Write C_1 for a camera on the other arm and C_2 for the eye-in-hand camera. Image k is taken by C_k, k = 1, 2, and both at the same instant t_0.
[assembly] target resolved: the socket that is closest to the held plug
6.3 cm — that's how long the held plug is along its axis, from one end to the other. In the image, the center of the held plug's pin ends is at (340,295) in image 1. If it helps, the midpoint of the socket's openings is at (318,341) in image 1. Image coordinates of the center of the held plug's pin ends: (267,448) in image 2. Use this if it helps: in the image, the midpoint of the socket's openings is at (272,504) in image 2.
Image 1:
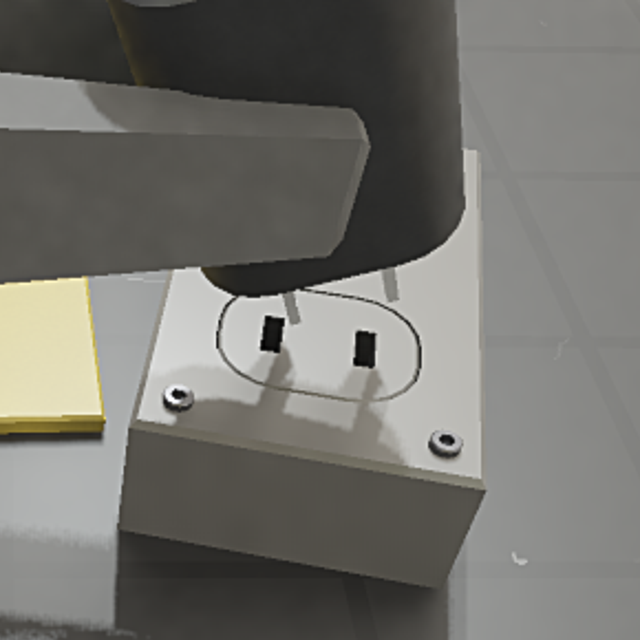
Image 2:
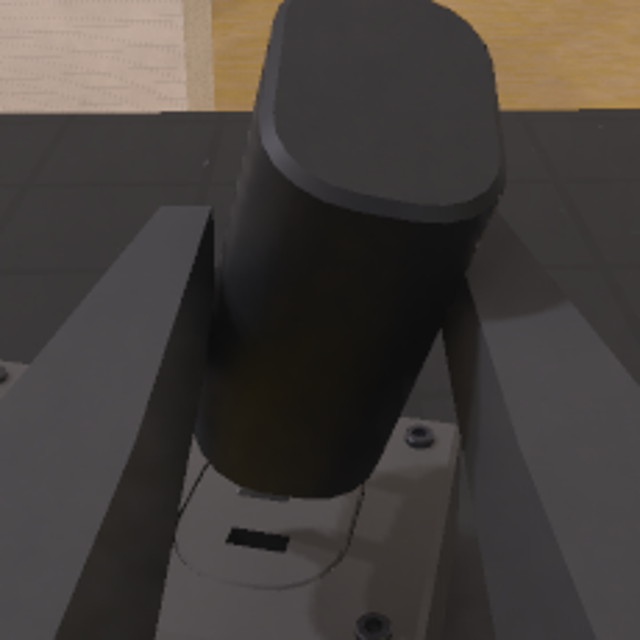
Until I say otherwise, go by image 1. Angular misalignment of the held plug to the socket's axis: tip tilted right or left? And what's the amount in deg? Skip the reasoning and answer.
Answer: right, 15°
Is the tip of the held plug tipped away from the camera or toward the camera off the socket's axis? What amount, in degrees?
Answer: away, 19°
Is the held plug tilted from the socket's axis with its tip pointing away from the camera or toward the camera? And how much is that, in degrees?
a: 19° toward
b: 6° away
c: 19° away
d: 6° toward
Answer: c
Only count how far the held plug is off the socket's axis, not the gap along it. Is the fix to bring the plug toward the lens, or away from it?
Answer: Toward the lens, 1.0 mm.
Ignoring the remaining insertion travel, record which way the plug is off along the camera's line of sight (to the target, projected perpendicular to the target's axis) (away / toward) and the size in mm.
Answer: Away, 1.0 mm
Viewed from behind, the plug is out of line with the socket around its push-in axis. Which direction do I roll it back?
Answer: Clockwise
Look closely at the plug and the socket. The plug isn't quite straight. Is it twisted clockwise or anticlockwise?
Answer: anticlockwise
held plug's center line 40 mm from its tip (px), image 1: (296,72)
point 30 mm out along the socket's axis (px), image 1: (368,148)
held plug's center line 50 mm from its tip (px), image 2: (355,177)
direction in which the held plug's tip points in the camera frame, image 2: [-0.22, 0.75, 0.62]
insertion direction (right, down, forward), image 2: [0.00, 0.95, 0.32]
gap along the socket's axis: 7.5 mm
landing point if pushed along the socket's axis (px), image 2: (268,496)
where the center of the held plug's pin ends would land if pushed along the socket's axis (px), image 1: (329,338)
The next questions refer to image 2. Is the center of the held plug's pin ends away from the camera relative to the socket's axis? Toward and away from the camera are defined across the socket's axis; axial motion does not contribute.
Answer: yes
